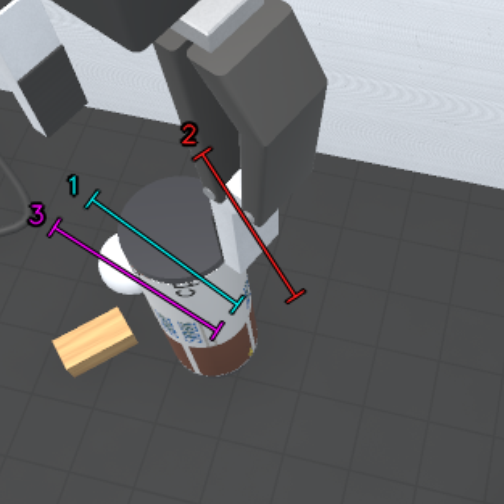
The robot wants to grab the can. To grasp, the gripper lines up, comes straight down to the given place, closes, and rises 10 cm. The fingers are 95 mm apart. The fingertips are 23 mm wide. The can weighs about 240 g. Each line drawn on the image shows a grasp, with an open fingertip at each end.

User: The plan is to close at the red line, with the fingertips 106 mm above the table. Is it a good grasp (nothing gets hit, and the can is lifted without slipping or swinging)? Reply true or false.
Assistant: false
